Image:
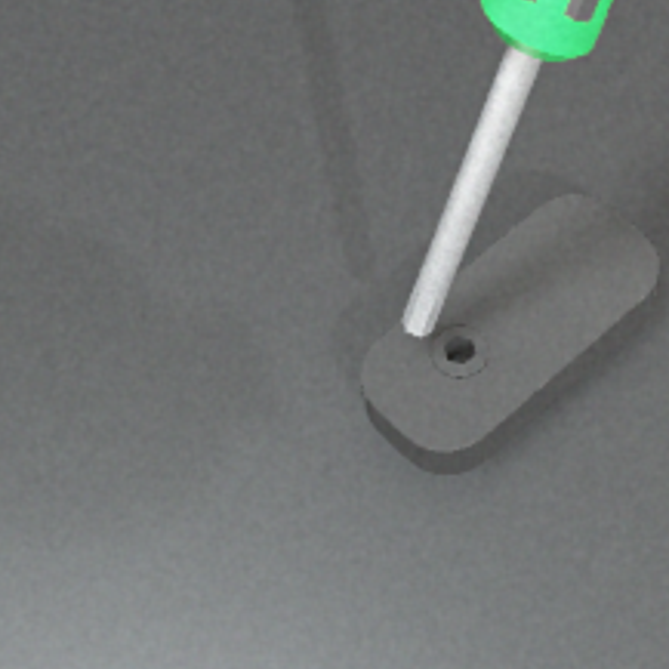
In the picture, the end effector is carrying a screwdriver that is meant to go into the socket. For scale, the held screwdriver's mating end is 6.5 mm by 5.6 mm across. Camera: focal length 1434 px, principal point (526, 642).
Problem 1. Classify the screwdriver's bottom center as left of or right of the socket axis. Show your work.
Bottom at (415, 327), socket at (459, 349)
Gap along the axis ≈ 5.5 mm
Pushed straight in, it lands at (417, 341)
Its miss has a component of 41.1 px left
Scale that way ≈ 4.76 px/mm
Offset = 41.1 / 4.76 = 8.6 mm
Answer: left
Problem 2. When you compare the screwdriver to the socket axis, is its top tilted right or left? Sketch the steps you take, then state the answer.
Bottom at (415, 327)
50 mm back along its center line: (499, 118)
If it were straight, that would be at (396, 172)
The difference has a component of 109.3 px right
At about 5.62 px/mm, that's 109.3 / 5.62 = 19.4 mm
Its top leans asin(19.4 / 50) = 23° that way, so its bottom points left
Answer: right
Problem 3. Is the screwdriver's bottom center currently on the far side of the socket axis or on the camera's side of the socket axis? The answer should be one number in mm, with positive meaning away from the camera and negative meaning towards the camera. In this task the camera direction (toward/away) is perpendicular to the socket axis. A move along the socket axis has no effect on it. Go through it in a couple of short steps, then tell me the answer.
Bottom at (415, 327), socket at (459, 349)
Gap along the axis ≈ 5.5 mm
Pushed straight in, it lands at (417, 341)
Its miss has a component of 12.0 px away from the camera
Scale that way ≈ 4.16 px/mm
Offset = 12.0 / 4.16 = 2.9 mm
Answer: 2.9
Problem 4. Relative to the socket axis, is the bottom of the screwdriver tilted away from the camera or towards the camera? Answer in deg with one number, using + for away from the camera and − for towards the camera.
-19
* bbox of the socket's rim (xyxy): [443, 335, 475, 364]
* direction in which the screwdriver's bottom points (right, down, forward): [-0.36, 0.61, 0.71]
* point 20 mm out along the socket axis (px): (455, 296)
